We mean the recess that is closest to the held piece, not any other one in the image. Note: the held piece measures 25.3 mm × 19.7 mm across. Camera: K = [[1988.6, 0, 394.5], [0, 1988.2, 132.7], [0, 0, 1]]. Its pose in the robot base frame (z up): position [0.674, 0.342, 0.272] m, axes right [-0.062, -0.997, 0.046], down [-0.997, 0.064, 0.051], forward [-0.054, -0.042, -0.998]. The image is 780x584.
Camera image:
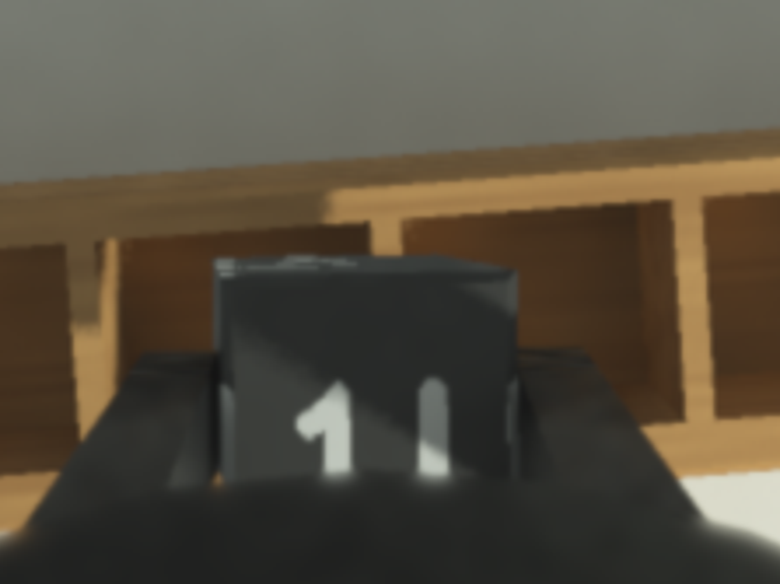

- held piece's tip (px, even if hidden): [325, 343]
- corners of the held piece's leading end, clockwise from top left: [221, 266], [427, 262], [429, 419], [223, 425]
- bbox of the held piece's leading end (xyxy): [221, 262, 429, 425]
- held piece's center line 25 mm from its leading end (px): [342, 360]
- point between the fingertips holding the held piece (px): [363, 402]
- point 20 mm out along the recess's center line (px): [235, 373]
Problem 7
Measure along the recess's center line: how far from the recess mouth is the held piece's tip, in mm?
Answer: Hard to tell from nearly end-on: probably 0 to 21 mm. A look from the side would settle it.
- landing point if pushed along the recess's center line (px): [324, 330]
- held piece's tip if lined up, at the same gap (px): [238, 357]
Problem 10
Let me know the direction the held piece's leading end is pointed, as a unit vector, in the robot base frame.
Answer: [-0.08, 0.06, -0.99]
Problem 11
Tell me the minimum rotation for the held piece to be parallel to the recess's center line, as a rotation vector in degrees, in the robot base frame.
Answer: [-4, -5, 0]
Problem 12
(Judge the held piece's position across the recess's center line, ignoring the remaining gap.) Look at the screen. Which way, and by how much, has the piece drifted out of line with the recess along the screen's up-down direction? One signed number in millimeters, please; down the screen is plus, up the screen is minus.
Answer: -1.6 mm
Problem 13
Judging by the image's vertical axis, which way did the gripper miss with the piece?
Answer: Up
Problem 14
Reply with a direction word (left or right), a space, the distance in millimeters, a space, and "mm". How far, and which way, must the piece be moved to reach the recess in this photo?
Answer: left 9.8 mm
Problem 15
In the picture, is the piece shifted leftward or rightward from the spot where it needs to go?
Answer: It's shifted rightward.
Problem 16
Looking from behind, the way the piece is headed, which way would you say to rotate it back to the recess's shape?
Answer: Counterclockwise.
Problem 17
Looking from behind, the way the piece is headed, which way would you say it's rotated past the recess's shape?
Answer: Clockwise.
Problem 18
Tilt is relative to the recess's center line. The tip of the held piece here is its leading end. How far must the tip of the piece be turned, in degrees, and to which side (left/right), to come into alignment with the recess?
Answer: 3 degrees, right
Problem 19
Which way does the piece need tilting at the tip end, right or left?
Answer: Right
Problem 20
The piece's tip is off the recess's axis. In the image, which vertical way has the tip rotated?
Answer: Down
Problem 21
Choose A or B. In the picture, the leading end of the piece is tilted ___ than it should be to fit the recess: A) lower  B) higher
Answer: A
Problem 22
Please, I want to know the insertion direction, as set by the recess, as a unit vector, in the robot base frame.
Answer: [0.00, 0.00, -1.00]
